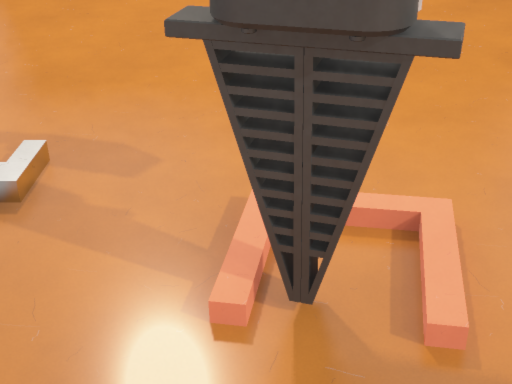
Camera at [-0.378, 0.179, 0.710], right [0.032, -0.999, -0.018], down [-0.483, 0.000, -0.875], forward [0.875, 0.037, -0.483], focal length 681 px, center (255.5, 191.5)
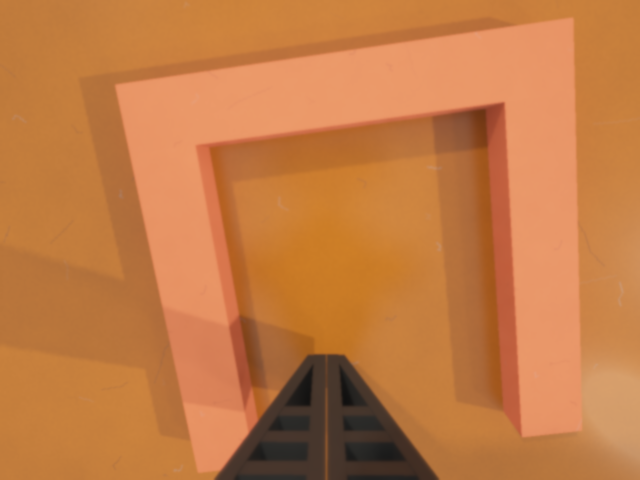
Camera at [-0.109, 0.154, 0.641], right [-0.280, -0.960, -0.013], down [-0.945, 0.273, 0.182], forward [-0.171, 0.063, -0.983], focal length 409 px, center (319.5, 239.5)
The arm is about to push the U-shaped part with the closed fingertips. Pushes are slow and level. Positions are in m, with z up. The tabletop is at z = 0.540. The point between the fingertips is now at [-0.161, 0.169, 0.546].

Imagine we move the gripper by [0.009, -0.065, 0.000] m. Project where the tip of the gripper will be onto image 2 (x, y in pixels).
[580, 280]

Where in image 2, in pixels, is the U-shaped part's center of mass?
[358, 221]

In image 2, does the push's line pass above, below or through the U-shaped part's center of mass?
Below it

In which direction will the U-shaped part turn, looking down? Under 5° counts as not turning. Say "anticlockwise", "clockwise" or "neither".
anticlockwise
